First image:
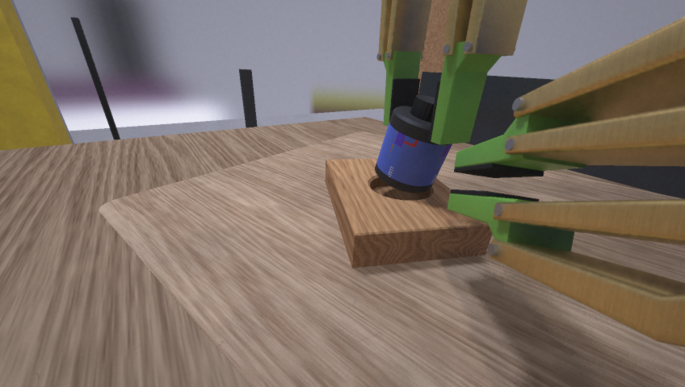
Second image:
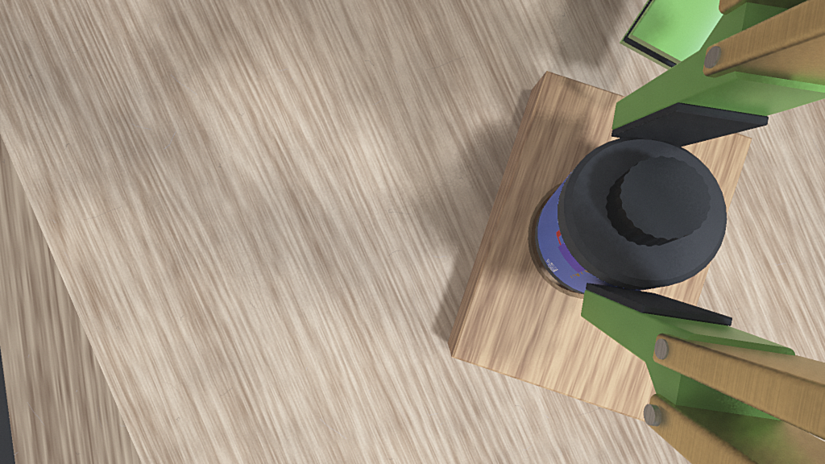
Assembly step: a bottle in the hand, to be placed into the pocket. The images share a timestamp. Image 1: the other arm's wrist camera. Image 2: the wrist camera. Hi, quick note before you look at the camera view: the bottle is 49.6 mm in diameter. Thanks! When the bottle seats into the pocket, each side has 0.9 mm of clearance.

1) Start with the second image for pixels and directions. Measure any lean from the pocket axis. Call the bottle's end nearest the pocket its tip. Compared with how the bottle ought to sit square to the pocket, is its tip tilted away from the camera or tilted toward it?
Away from the camera
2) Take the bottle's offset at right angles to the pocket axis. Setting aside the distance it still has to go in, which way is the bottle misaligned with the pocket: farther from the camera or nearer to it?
Nearer
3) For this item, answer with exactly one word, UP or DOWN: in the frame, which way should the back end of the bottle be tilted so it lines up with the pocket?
DOWN
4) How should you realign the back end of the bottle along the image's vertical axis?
Tilt it down
